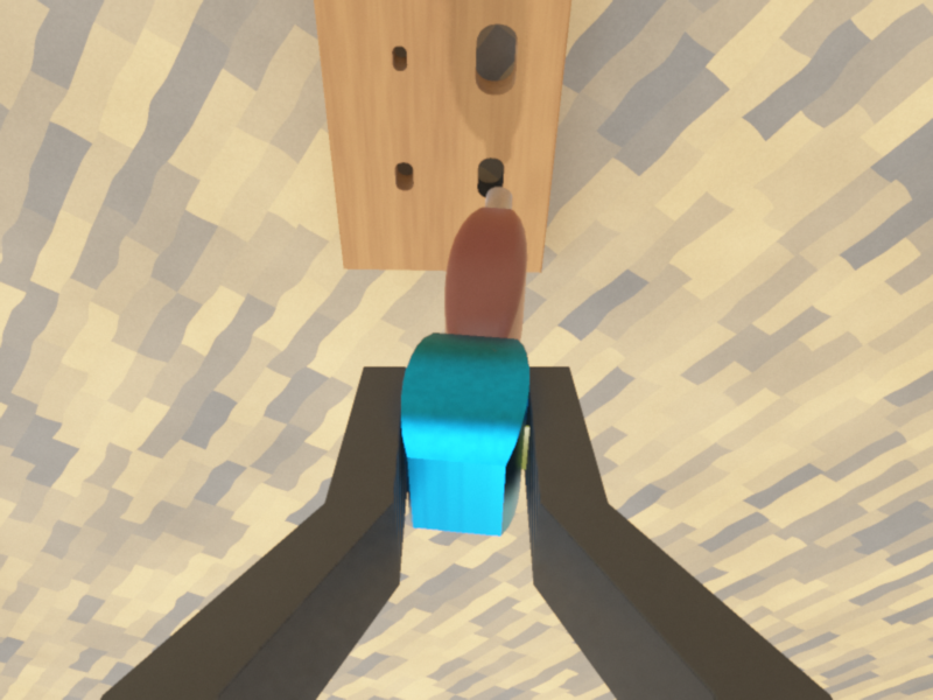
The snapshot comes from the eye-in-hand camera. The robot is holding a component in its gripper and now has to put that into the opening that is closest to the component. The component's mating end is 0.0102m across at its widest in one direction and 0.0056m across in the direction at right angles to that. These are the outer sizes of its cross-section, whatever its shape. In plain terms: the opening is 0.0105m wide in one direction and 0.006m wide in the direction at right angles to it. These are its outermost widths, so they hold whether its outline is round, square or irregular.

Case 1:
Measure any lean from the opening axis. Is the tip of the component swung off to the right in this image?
Yes.
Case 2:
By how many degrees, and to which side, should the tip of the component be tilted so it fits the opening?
6° to the left
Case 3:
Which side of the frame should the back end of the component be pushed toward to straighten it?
Right
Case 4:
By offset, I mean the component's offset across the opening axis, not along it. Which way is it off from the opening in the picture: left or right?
Right
